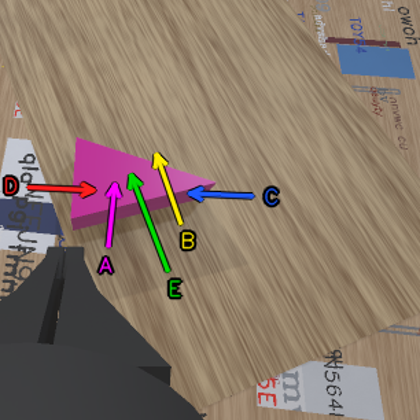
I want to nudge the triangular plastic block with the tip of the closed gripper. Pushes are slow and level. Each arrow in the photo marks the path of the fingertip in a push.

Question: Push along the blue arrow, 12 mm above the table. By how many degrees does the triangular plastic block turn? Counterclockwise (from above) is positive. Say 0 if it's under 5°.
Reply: 0

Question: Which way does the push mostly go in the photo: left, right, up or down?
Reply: left
